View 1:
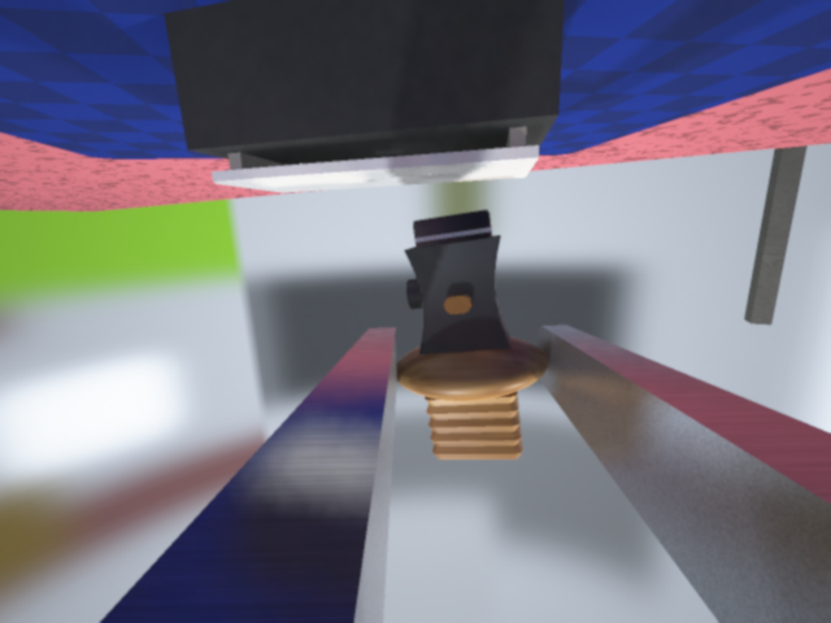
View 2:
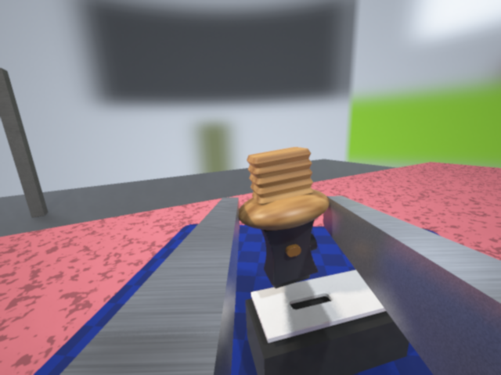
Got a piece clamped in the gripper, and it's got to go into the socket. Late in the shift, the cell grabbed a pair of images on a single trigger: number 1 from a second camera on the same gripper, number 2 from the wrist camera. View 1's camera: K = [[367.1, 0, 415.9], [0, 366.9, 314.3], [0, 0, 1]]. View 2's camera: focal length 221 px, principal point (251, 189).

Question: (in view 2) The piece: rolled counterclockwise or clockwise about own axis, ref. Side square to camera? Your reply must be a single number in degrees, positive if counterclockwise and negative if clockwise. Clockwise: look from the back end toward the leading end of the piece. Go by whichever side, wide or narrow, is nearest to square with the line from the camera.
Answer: 20
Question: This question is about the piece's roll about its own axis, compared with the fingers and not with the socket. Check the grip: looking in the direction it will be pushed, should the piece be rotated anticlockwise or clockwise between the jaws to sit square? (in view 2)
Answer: It should be rotated clockwise between the jaws.
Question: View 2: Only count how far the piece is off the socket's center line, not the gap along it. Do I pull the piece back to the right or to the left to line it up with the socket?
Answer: right
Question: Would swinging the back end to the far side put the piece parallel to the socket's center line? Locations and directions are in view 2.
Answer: Yes
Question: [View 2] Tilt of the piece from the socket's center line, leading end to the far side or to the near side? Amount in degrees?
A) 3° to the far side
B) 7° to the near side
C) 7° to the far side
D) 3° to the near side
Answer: A
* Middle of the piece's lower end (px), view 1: (450, 215)
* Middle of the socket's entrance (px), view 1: (412, 178)
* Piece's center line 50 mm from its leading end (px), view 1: (473, 404)
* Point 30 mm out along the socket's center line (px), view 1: (417, 306)
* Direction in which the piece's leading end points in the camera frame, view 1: [-0.14, -0.97, -0.21]
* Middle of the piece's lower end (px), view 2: (291, 281)
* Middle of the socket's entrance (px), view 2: (310, 299)
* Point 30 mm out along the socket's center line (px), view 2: (312, 242)
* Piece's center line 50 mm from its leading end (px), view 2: (280, 181)
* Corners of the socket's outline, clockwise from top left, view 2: (288, 300), (326, 291), (333, 299), (293, 309)
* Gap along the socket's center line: 8.4 mm
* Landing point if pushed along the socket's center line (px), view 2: (291, 296)
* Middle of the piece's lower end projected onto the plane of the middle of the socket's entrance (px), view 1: (449, 178)
